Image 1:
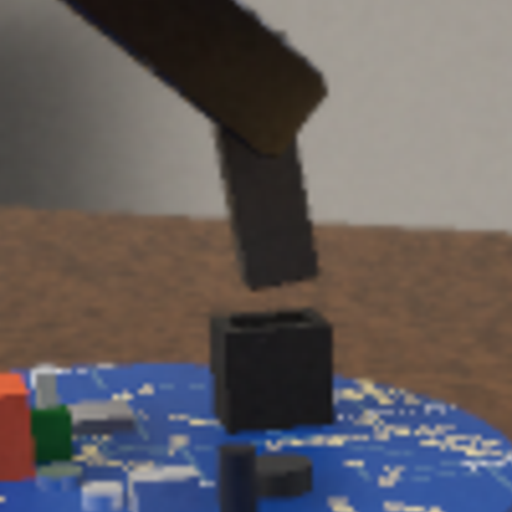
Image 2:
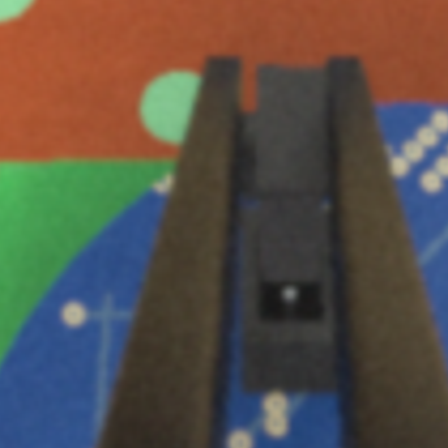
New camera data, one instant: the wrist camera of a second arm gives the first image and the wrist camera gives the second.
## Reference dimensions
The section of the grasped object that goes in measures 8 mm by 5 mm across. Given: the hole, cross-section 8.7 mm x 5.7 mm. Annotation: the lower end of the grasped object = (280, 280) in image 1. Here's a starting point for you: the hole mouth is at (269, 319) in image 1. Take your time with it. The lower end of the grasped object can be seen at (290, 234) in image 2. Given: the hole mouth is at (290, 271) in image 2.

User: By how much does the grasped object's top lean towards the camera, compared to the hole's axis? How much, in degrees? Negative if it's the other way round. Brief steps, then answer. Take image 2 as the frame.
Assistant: If it were straight, the grasped object would be seen about 25° from end-on
It's seen about 17° from end-on
Its top leans 25 - 17 = 8° closer to the camera, so its bottom points farther from the camera
=> 8

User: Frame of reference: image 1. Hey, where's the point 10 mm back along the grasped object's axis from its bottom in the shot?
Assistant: (264, 190)

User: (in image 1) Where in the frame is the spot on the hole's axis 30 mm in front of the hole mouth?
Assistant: (259, 38)

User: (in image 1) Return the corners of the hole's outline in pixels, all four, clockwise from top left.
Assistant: (225, 317), (301, 311), (314, 322), (235, 328)

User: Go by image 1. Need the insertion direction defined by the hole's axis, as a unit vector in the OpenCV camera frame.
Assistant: [0.01, 0.94, 0.35]

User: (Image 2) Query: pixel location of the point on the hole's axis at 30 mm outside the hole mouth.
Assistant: (291, 97)

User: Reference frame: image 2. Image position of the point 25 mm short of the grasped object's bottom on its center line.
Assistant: (291, 130)

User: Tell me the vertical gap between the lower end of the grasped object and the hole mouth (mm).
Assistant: 4.3 mm

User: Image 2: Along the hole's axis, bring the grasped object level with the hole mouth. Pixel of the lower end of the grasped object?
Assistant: (289, 256)

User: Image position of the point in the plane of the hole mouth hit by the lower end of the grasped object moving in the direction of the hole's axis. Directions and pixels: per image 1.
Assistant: (281, 318)
